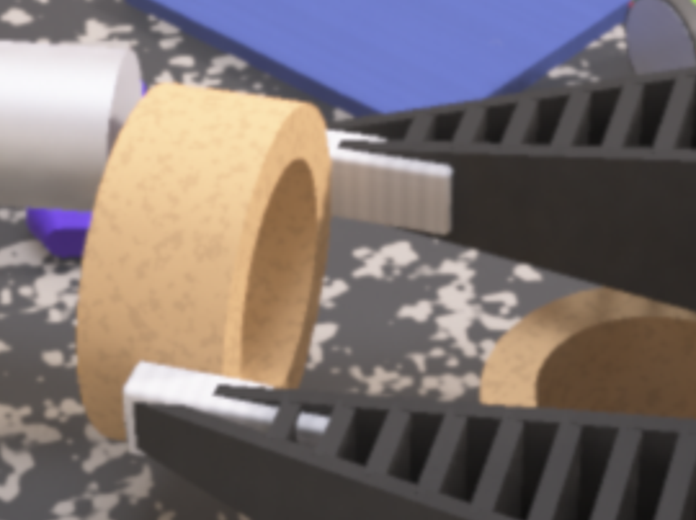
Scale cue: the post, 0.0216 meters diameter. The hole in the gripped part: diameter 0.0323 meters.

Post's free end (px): (124, 132)
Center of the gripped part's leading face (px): (140, 260)
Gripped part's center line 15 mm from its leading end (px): (252, 280)
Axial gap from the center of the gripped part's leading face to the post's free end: 4.5 mm
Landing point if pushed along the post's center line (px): (106, 257)
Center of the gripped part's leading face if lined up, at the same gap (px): (158, 135)
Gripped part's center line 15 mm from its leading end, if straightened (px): (256, 270)
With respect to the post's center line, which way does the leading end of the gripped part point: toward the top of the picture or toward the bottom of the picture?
Up
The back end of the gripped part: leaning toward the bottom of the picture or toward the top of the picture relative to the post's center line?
Down
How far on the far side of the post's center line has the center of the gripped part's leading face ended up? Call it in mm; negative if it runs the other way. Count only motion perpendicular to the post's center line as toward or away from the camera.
-5.4
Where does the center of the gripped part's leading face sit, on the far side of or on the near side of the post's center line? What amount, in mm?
Near side, 5.4 mm
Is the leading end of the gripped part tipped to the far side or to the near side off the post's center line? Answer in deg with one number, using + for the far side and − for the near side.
6.5
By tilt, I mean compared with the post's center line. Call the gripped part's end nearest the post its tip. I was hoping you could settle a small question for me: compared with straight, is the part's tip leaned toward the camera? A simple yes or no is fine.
No
